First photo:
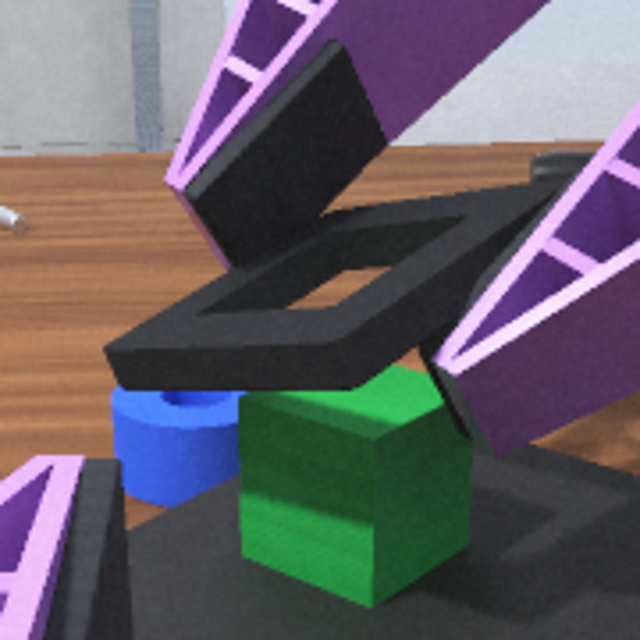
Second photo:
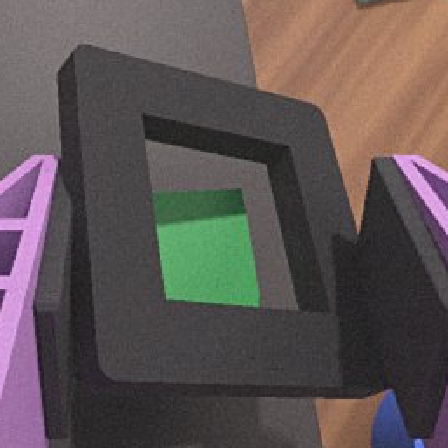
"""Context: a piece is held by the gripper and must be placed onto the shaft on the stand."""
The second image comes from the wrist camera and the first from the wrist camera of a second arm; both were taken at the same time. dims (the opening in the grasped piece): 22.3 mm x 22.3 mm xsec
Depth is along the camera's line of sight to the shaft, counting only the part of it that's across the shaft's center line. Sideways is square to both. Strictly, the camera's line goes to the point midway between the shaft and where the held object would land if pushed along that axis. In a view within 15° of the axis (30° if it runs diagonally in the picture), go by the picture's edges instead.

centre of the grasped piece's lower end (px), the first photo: (347,308)
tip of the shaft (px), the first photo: (357,391)
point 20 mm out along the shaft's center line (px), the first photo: (358,216)
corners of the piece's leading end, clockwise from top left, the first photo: (114,391), (342,247), (592,220), (354,393)
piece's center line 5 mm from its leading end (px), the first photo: (331,265)
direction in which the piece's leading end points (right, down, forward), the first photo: [0.35, 0.88, 0.31]
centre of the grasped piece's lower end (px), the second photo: (211,230)
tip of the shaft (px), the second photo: (186,261)
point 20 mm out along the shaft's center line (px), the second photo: (244,227)
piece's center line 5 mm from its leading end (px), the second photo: (235,212)
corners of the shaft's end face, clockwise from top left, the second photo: (109,195), (241,188), (265,328), (125,343)
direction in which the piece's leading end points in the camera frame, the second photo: [-0.50, 0.51, 0.70]
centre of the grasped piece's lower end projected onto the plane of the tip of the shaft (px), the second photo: (184,247)
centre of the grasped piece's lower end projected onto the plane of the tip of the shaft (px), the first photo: (347,396)
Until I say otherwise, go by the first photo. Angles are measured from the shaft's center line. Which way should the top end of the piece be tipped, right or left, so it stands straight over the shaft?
It should be tipped right.
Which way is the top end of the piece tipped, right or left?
It's tipped left.
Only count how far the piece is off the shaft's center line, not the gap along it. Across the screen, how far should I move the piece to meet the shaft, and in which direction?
1 mm to the right
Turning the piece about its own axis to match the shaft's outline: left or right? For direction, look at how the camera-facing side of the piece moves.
right
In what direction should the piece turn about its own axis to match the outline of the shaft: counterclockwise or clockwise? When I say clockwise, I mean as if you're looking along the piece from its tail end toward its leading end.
counterclockwise
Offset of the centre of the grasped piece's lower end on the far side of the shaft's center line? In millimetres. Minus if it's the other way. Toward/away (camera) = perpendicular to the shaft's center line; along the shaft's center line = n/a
-1
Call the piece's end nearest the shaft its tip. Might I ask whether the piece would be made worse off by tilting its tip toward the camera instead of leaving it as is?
Yes
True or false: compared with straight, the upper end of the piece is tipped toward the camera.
False
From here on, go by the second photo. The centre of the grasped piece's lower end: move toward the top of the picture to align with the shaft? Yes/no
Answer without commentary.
no
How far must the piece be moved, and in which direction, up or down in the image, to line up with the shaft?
2 mm down
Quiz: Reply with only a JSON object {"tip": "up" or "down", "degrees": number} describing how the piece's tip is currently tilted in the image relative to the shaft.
{"tip": "down", "degrees": 3}
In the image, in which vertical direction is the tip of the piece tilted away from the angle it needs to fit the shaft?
Down
